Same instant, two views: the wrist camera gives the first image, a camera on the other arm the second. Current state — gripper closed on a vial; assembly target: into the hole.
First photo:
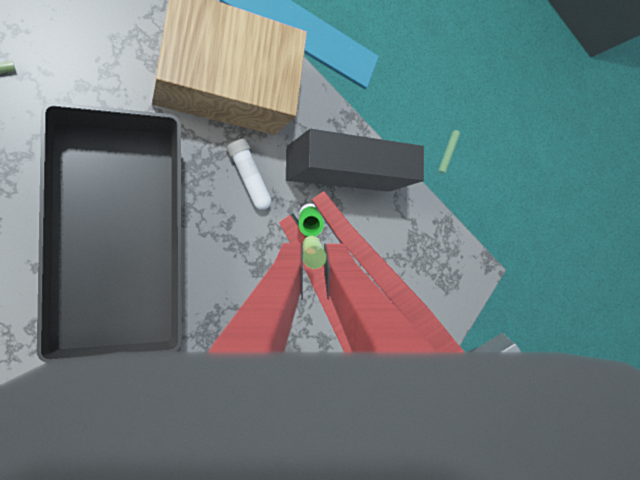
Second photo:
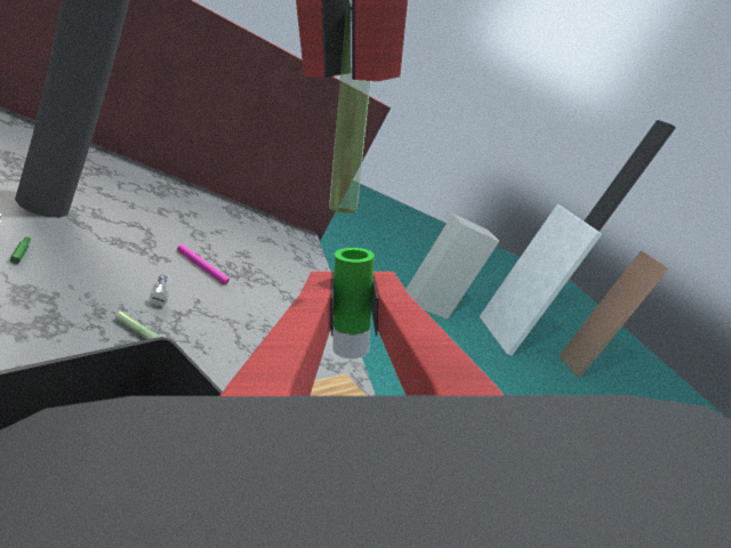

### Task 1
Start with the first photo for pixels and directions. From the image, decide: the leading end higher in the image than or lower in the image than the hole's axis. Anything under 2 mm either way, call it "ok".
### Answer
lower

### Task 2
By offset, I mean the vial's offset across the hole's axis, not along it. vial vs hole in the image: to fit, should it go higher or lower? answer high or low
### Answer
high

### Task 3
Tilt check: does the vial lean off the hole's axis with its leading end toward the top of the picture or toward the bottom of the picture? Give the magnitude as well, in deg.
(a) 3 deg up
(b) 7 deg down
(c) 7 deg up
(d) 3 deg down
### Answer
b

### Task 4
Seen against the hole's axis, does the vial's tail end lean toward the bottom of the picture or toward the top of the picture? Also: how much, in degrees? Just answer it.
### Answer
up, 7 deg

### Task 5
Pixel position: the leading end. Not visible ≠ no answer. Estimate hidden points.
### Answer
(311, 244)

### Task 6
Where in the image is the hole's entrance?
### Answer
(311, 224)

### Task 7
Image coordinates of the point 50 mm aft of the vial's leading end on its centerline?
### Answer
(314, 256)

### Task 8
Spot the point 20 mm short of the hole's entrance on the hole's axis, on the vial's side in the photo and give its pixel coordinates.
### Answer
(312, 231)

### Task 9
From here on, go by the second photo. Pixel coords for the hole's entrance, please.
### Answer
(354, 254)

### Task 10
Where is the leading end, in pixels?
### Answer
(343, 210)

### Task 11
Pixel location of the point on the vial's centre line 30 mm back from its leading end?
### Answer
(353, 100)

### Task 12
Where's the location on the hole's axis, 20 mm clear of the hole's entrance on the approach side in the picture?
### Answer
(357, 190)

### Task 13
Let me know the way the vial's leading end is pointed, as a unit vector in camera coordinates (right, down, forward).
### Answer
[-0.10, 0.95, 0.30]

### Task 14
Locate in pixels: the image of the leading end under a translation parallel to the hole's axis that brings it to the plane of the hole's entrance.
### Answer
(341, 261)

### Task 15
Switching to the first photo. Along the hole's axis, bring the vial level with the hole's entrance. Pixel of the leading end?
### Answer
(311, 238)
